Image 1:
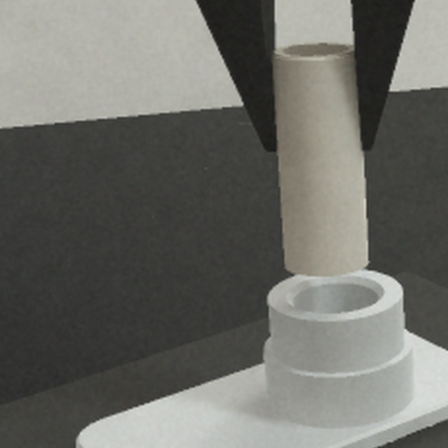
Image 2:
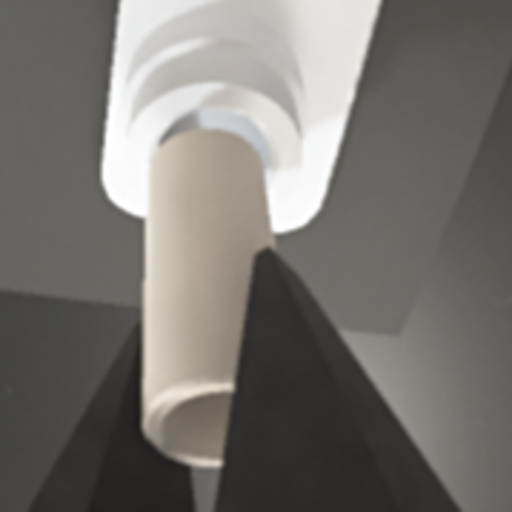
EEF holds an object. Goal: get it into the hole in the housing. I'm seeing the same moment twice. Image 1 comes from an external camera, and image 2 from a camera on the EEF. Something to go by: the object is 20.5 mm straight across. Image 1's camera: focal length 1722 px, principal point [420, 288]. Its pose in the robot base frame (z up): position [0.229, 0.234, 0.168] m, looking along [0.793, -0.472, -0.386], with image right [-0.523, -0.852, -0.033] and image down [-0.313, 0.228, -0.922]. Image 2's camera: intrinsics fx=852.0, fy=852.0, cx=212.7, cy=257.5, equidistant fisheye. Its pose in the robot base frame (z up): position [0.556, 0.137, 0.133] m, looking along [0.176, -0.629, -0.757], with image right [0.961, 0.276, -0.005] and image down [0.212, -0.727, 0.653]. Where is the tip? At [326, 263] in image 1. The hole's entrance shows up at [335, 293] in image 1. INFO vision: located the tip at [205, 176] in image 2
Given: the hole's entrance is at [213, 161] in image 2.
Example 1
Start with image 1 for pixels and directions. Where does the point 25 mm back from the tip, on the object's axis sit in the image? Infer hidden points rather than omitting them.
[321, 164]

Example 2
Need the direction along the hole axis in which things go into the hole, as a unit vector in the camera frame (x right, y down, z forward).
[0.03, 0.92, 0.39]

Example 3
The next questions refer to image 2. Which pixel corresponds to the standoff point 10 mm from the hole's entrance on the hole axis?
[213, 193]

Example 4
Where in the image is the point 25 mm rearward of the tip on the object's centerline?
[212, 277]

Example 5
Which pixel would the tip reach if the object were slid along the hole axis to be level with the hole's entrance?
[206, 146]

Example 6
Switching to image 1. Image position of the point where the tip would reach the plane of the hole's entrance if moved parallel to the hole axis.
[328, 299]

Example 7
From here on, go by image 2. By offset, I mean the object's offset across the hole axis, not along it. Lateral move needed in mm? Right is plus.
1.3 mm

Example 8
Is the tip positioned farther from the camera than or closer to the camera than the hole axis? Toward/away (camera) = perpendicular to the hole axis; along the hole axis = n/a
closer

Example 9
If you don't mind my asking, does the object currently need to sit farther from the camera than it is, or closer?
farther

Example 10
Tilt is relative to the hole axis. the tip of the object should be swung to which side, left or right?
right

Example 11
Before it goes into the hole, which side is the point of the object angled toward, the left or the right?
It's angled toward the left.

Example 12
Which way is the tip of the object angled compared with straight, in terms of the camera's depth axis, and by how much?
Toward the camera, 3°

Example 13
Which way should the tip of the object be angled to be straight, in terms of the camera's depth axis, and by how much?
Away from the camera, 3°

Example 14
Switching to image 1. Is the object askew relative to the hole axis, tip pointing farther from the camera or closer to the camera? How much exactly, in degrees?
4° closer
